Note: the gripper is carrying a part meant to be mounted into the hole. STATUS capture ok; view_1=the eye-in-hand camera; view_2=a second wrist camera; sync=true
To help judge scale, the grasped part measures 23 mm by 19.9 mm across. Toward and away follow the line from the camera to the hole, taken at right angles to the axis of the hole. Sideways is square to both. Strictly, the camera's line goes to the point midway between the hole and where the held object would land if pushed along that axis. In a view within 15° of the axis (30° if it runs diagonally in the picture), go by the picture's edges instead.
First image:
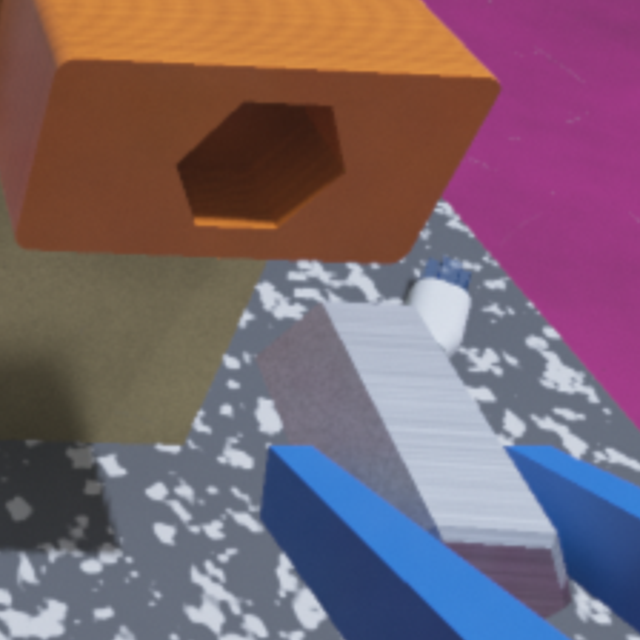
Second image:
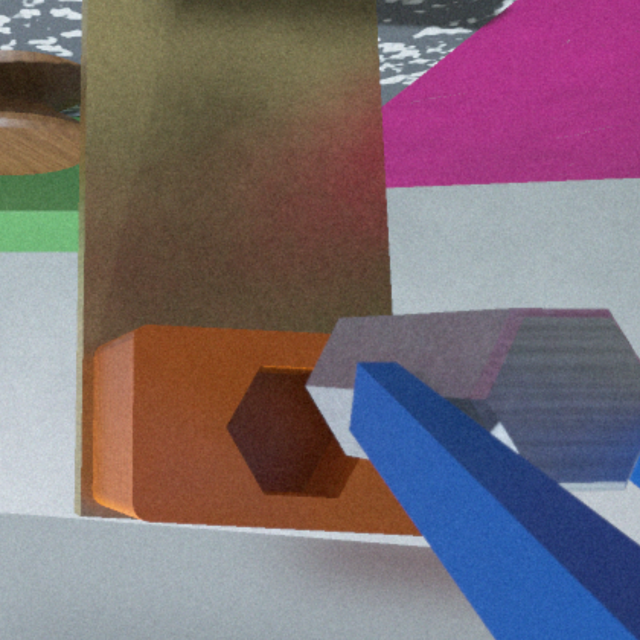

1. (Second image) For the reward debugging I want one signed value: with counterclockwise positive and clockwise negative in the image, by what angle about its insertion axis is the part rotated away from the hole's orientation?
3°
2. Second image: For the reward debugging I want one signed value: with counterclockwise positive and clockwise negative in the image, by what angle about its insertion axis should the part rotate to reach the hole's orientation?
-3°
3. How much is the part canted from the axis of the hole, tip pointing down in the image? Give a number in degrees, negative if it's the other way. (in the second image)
-5
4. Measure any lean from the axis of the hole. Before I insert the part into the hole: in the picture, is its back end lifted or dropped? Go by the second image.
Dropped
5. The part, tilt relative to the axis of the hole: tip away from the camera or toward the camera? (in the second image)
toward
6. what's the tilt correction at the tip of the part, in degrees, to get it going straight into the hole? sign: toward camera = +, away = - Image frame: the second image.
-5°
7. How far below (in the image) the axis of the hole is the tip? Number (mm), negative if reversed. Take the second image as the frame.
-6.6
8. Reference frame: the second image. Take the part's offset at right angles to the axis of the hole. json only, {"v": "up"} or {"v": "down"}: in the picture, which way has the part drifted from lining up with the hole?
{"v": "up"}
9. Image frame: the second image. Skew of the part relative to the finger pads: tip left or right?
left
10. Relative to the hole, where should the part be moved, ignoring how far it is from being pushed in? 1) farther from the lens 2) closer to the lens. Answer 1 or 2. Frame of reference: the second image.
1
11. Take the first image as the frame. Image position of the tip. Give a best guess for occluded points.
(340, 357)
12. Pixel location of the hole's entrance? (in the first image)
(260, 168)
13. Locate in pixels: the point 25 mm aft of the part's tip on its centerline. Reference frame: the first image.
(411, 497)
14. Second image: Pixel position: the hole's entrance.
(299, 431)
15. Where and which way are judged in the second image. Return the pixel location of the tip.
(376, 385)
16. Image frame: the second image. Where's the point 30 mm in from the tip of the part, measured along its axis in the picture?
(516, 395)
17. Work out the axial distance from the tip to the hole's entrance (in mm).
34.6 mm
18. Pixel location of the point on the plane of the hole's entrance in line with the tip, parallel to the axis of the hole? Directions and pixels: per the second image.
(289, 394)
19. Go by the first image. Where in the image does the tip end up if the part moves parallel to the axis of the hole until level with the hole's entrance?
(256, 202)
